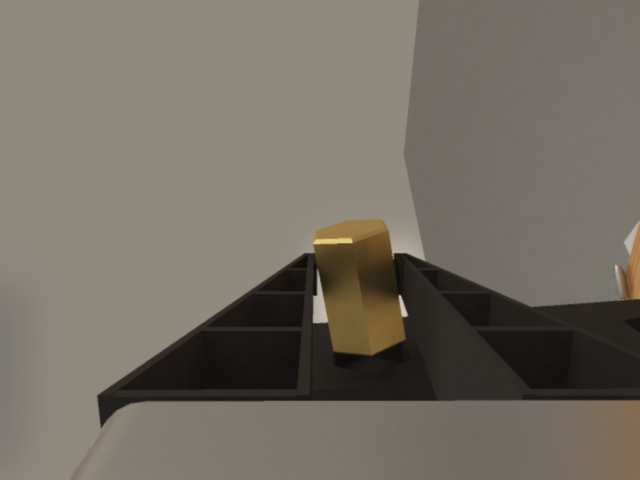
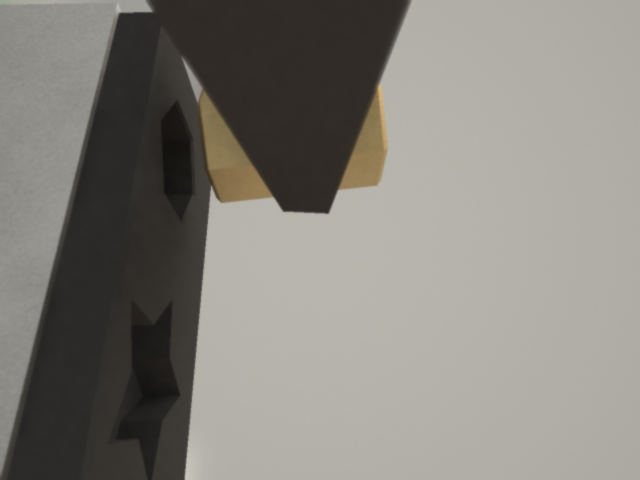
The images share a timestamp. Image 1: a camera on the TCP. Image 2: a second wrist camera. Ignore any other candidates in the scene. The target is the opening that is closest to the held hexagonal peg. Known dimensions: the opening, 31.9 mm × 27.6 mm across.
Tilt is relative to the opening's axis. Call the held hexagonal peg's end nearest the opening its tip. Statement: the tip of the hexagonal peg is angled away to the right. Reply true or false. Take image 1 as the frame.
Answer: true
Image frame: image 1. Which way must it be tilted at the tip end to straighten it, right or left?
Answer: left
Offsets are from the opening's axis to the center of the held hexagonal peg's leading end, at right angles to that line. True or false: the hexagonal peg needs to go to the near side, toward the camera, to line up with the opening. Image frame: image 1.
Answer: False
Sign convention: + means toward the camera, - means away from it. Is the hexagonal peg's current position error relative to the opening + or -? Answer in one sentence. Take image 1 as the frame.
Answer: The error is +.
